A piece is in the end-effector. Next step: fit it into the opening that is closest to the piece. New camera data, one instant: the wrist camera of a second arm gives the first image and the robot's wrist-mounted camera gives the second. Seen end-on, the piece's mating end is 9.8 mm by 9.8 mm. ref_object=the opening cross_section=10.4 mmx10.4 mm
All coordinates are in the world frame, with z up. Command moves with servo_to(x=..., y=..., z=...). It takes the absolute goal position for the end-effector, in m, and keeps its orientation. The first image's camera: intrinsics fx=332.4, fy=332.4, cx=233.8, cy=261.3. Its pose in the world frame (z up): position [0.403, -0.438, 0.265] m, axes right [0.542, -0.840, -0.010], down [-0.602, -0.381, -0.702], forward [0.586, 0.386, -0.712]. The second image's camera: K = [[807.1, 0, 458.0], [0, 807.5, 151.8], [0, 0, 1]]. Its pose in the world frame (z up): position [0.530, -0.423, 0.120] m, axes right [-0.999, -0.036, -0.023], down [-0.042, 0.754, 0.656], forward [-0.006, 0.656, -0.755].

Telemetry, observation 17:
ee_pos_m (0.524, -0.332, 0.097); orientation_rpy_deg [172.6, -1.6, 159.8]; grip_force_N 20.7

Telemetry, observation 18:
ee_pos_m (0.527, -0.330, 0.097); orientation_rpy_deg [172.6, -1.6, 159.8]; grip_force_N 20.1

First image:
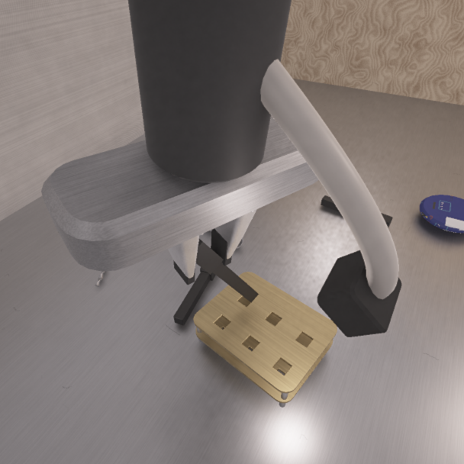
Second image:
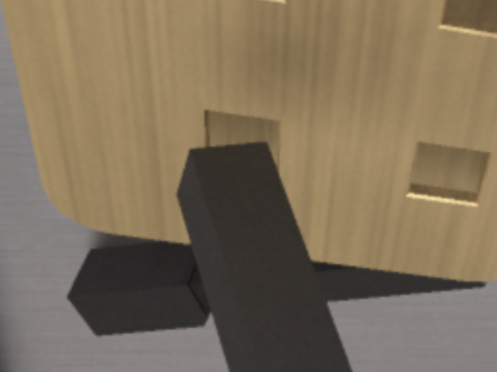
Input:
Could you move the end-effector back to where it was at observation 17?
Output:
servo_to(x=0.524, y=-0.332, z=0.097)
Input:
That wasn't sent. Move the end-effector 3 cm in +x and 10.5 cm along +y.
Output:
servo_to(x=0.557, y=-0.225, z=0.097)
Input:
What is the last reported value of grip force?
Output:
20.1 N
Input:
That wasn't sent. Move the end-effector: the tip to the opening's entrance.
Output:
servo_to(x=0.528, y=-0.323, z=0.085)
